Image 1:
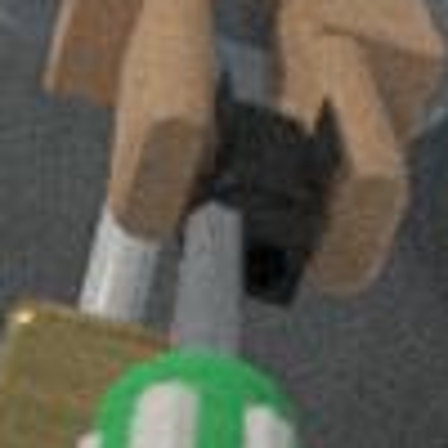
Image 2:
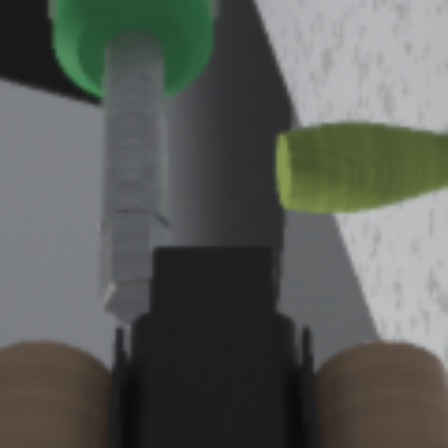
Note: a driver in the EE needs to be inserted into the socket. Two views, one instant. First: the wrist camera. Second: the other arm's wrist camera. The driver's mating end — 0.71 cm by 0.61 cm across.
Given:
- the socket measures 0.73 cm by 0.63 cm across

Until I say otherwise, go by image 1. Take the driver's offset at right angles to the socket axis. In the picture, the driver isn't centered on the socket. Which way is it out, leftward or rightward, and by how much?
Leftward, 5.4 mm
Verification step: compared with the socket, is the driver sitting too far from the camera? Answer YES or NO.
NO
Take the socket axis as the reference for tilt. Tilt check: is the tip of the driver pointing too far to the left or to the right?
right
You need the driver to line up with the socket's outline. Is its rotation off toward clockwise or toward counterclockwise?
It's off toward clockwise.
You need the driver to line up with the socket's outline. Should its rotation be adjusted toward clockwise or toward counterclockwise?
It should be adjusted toward counterclockwise.
